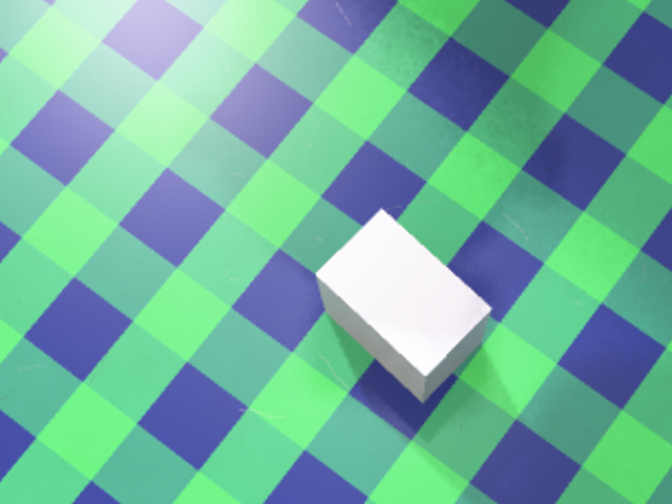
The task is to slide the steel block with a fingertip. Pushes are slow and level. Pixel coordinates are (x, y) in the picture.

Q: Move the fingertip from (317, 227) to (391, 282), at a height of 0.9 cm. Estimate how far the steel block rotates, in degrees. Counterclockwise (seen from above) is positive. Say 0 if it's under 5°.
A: -21

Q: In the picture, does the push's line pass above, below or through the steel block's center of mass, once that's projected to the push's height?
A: Above it

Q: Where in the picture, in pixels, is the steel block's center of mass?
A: (403, 310)

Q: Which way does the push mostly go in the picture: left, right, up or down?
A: right
